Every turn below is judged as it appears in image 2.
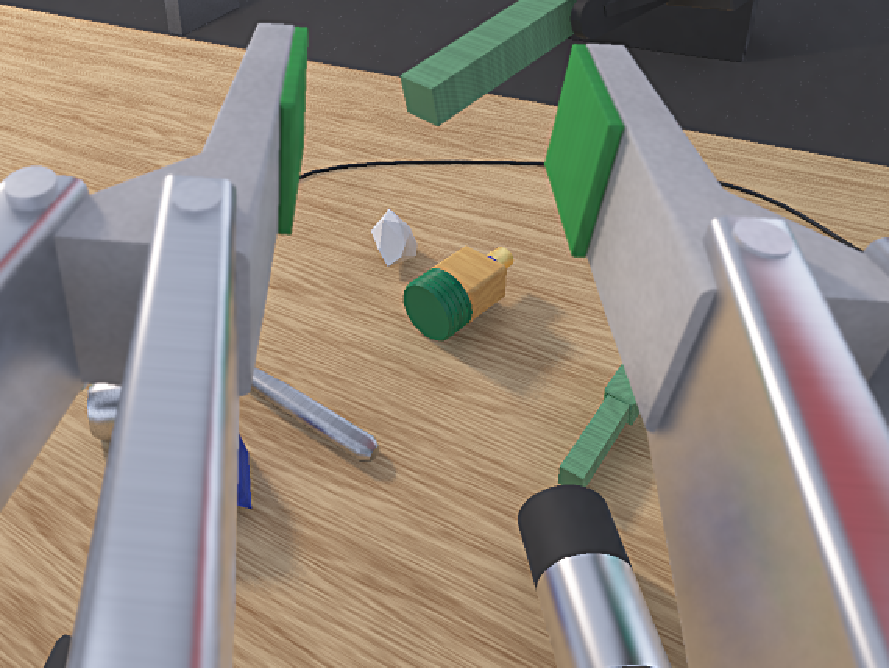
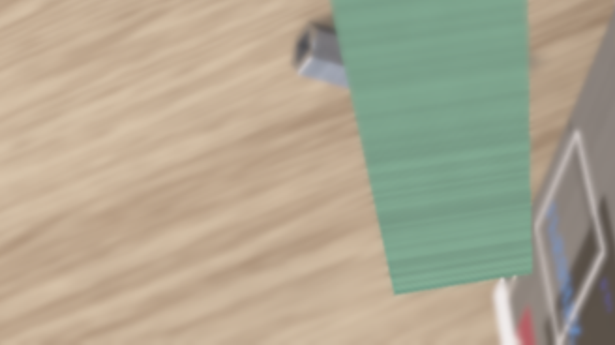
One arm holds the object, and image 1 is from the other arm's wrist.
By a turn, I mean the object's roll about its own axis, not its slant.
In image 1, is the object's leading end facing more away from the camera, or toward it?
Toward
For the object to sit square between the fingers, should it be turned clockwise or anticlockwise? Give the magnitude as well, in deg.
9° clockwise
